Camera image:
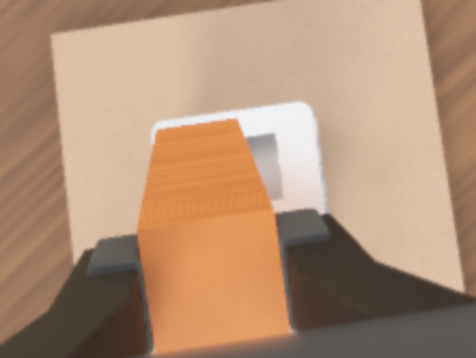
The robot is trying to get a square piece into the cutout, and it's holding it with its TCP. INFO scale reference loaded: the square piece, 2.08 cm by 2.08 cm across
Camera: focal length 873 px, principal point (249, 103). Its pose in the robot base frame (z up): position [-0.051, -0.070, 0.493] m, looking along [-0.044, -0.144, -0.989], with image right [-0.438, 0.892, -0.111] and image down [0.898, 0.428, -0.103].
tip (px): (202, 163)
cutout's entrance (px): (246, 169)
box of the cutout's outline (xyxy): [209, 131, 283, 207]
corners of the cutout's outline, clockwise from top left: (209, 140), (275, 131), (283, 199), (217, 207)
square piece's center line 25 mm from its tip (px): (204, 185)
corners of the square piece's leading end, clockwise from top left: (156, 129), (237, 117), (247, 196), (168, 208)
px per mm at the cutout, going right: 2.8
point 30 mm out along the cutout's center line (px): (235, 167)
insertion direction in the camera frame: [0.11, 0.10, 0.99]
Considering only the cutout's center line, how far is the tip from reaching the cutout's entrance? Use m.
Hard to tell when looking along the axis: roughly 0.0570 to 0.0890 m. A look from the side would settle it.
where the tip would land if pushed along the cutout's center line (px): (241, 171)
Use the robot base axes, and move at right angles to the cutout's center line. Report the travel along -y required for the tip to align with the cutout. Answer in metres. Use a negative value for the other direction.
-0.0011
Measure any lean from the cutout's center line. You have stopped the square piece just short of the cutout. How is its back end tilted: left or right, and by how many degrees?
Right, 10°
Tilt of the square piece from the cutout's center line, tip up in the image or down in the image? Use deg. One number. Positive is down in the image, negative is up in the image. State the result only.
-14
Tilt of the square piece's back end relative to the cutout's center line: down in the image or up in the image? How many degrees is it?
14° down
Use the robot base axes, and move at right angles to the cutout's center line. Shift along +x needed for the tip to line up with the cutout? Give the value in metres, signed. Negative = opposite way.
-0.0012
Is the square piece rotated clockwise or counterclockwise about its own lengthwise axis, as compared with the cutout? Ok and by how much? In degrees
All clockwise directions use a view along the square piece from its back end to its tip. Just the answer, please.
0°
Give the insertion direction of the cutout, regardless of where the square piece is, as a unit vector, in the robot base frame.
[0.00, 0.00, -1.00]
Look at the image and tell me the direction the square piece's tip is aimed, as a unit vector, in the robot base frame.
[-0.13, -0.27, -0.96]
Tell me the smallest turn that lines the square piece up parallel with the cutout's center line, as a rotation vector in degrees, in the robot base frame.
[15, -8, 0]
